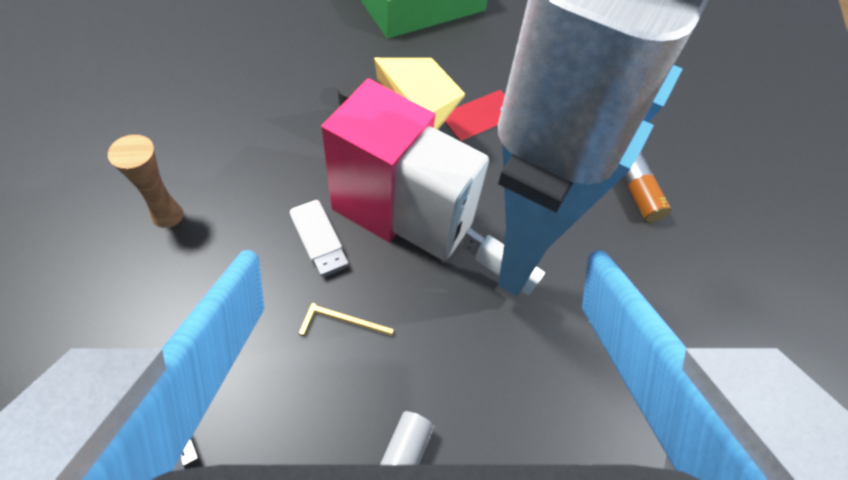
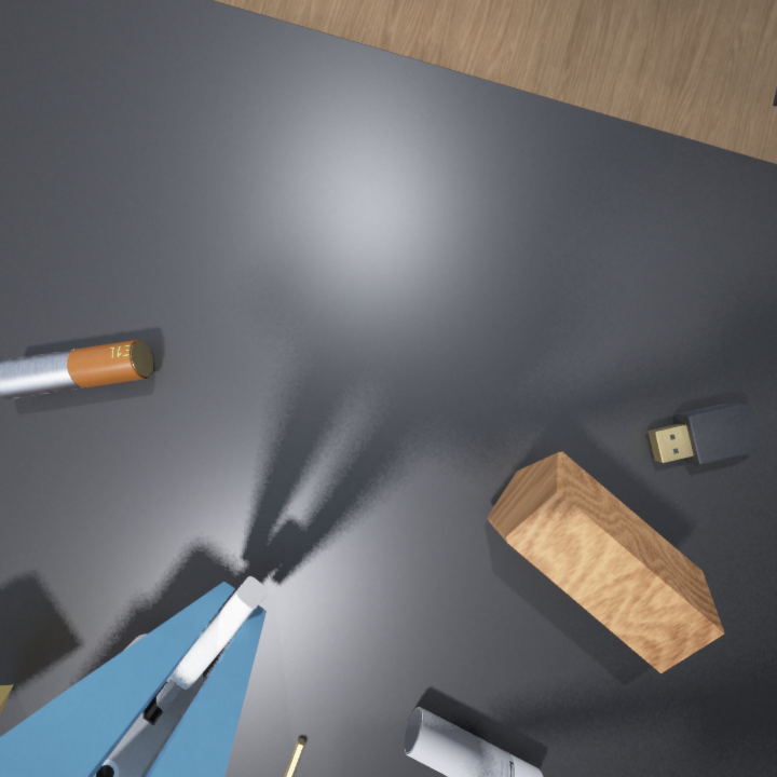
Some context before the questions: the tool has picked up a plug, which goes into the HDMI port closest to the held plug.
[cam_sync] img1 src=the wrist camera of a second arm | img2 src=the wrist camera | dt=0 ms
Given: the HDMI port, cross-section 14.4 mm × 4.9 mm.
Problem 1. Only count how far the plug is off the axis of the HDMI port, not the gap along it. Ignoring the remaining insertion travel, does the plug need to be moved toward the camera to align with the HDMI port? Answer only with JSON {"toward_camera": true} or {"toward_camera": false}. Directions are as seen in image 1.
{"toward_camera": false}

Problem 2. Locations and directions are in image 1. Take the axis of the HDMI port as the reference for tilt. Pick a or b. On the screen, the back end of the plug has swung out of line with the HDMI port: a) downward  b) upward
a

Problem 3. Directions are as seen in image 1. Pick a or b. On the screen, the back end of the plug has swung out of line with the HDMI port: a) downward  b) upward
a

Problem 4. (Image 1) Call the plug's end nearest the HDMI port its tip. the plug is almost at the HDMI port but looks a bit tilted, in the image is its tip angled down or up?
its tip is angled up.
